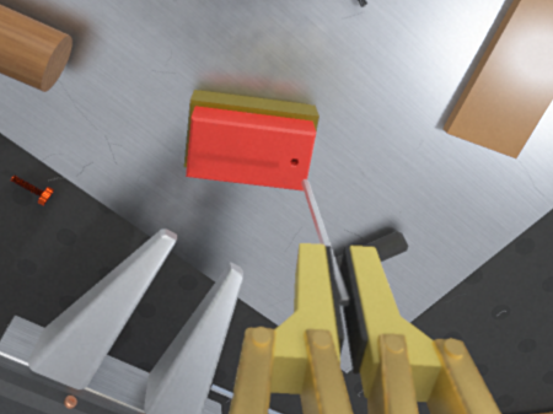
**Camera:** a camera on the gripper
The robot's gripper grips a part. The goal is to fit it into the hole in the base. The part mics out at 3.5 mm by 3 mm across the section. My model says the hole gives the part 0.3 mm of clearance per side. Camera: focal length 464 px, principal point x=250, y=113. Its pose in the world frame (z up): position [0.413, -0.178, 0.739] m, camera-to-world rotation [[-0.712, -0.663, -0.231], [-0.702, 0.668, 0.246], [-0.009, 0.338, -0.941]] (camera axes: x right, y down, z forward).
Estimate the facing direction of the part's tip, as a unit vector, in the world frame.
[0.07, 0.02, -1.00]
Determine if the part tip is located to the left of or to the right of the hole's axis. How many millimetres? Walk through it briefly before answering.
Tip at x=305, y=182, hole at x=294, y=162
Gap along the axis ≈ 12.9 mm
Pushed straight in, it lands at x=302, y=168
Its miss has a component of 6.4 px right
Scale that way ≈ 2.19 px/mm
Offset = 6.4 / 2.19 = 2.9 mm
Answer: Right, 2.9 mm
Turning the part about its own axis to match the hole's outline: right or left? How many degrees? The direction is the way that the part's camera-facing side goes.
Unclear from this view: probably between 23° left and 18° right. A closer look or another angle would help.
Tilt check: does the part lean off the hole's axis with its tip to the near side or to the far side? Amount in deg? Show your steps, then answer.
Tip at x=305, y=182
50 mm back along its center line: x=330, y=258
If it were straight, that would be at x=320, y=254
The difference has a component of 6.2 px to the far side
At about 2.51 px/mm, that's 6.2 / 2.51 = 2.5 mm
Its back end leans asin(2.5 / 50) = 3° that way, so its tip points to the near side
Answer: Near side, 3°
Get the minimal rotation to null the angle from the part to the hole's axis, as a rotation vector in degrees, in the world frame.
[-1, 4, 0]
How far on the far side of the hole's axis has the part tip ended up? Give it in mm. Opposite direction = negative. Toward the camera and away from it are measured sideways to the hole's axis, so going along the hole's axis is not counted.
3.9
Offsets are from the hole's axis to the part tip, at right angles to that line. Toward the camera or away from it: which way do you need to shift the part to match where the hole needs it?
Toward
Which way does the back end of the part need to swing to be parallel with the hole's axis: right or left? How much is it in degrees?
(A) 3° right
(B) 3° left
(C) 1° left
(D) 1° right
B
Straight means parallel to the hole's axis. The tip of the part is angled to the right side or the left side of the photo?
It is angled to the left side.
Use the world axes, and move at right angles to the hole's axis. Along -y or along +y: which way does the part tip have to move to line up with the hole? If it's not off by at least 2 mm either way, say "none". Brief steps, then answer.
Move right ≈ -2.9 mm, along [-0.55, -0.83, 0.00]
Move to the far side ≈ -3.9 mm, along [-0.83, 0.55, 0.00]
y: -2.9 × -0.83 + -3.9 × 0.55 = 0.3 mm
Answer: none
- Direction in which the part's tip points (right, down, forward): [-0.06, -0.37, 0.93]
